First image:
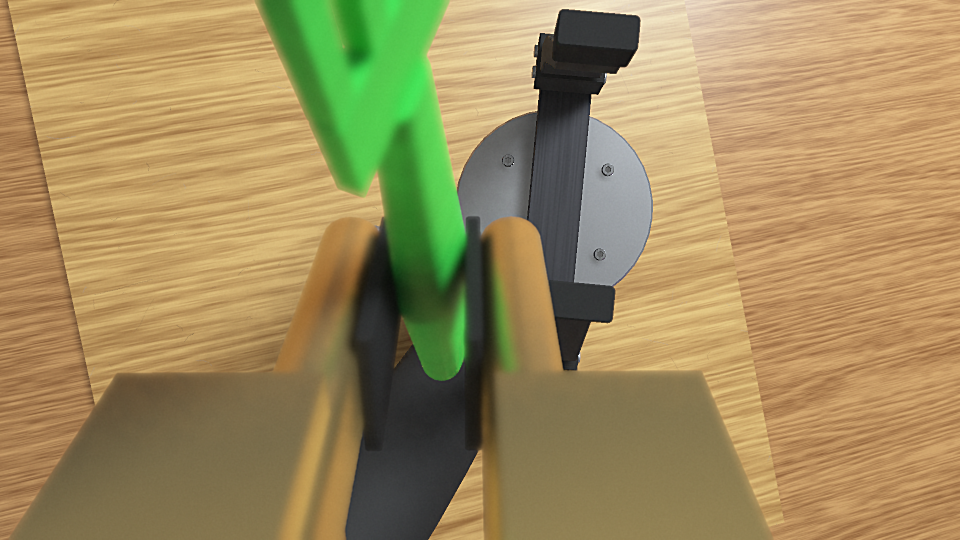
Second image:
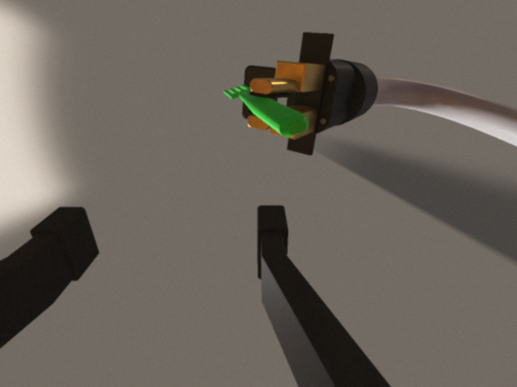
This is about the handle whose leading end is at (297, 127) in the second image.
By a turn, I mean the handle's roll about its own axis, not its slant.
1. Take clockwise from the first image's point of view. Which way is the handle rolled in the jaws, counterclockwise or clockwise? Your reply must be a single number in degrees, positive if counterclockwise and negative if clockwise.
-20

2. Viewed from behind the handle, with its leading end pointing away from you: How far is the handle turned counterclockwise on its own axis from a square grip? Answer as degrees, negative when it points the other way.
-20

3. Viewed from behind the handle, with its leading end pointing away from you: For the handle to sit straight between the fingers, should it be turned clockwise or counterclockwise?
counterclockwise
